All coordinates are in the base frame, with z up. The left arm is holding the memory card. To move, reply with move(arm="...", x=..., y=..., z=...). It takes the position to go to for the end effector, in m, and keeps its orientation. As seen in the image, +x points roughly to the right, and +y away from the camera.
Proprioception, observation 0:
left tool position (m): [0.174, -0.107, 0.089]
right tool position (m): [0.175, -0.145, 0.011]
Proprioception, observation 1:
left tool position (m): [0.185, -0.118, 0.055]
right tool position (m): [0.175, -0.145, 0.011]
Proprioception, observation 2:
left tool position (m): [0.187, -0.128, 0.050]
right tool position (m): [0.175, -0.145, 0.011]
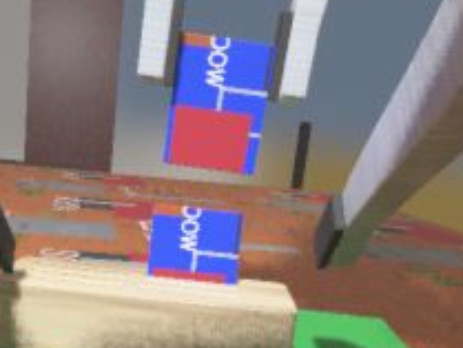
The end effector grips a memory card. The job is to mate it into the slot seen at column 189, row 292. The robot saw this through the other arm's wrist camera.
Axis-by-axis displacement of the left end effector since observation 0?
[0.013, -0.021, -0.039]
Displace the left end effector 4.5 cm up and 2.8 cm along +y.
move(arm="left", x=0.187, y=-0.100, z=0.095)
